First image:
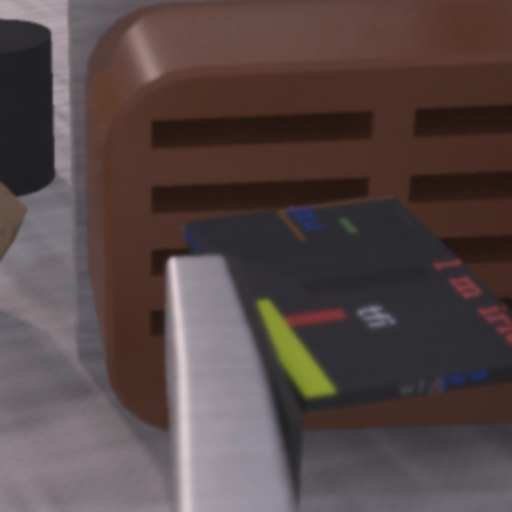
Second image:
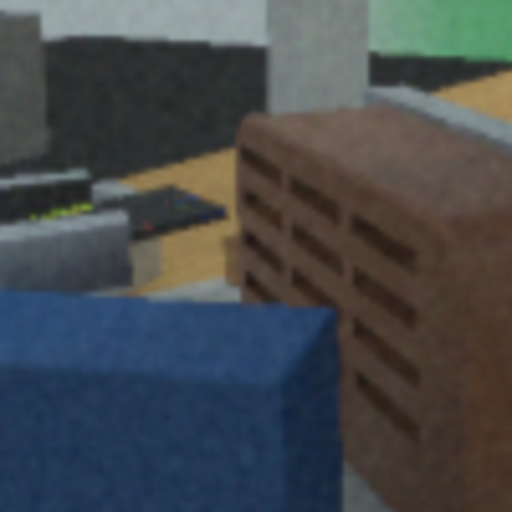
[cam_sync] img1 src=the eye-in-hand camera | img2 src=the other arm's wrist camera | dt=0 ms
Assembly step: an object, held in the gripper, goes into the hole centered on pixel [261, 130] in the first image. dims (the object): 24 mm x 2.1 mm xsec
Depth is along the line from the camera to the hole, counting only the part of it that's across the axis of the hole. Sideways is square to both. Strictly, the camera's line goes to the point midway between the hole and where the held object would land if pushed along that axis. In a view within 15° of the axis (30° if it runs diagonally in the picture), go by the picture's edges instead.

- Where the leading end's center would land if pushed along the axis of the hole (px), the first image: [265, 173]
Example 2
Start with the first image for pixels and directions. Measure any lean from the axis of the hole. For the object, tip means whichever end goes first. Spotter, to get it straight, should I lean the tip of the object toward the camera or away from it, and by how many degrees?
Away from the camera, 10°
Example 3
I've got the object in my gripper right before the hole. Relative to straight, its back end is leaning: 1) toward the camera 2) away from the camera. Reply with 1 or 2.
2
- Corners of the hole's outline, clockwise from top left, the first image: [151, 120], [373, 110], [371, 139], [151, 149]
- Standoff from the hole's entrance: 12.0 mm
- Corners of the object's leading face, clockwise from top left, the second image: [171, 184], [228, 207], [229, 218], [172, 194]
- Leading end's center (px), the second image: [199, 200]
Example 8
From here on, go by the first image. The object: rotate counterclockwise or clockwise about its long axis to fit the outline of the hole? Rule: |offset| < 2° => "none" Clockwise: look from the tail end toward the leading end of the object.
none
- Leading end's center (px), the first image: [287, 215]
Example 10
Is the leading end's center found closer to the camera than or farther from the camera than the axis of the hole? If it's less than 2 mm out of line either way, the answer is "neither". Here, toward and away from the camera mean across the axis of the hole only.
Farther
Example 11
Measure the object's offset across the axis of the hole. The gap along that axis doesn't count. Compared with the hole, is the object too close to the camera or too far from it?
Too far
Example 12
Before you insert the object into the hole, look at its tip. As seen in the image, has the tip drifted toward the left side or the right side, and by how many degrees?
The left side, 8 degrees
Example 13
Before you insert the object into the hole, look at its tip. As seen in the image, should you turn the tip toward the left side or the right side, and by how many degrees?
The right side, 8 degrees
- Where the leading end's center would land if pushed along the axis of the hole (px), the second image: [262, 194]
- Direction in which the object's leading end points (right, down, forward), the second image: [0.87, -0.18, 0.46]
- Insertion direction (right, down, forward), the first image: [0.03, -0.37, 0.93]
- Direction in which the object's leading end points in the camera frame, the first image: [-0.17, -0.44, 0.88]
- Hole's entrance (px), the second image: [260, 164]
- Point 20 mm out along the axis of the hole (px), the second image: [154, 175]
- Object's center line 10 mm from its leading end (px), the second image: [149, 213]
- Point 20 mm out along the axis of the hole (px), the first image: [300, 198]
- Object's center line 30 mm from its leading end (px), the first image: [421, 373]
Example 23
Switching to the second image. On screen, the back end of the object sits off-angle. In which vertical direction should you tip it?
Up
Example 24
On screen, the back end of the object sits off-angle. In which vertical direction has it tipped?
Down
